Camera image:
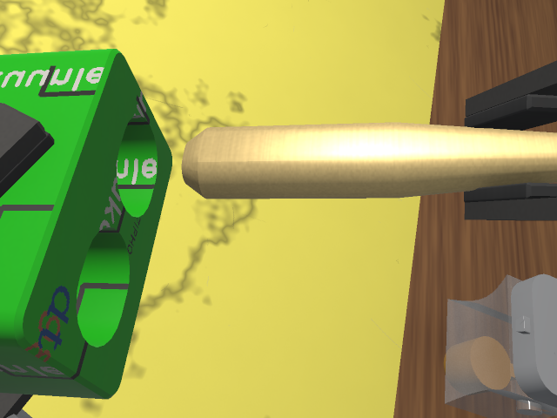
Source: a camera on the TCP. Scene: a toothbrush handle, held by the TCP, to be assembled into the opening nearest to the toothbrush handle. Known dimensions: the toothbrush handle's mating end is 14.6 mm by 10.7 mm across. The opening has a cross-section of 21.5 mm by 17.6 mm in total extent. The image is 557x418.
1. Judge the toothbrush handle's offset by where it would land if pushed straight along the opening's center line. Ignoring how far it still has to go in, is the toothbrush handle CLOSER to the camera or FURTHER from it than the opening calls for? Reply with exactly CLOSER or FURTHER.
CLOSER

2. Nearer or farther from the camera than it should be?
nearer

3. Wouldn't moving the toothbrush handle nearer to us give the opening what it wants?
No

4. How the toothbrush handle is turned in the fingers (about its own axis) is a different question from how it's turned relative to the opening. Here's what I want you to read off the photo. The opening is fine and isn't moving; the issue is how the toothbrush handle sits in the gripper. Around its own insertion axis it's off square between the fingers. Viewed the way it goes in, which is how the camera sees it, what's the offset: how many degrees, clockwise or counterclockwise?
31 degrees clockwise

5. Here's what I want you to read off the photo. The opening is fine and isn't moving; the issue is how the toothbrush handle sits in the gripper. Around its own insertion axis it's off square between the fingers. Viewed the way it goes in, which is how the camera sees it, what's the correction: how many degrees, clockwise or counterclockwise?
31 degrees counterclockwise

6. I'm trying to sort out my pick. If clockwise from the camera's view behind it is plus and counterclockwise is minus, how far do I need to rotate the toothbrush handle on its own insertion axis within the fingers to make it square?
-31°
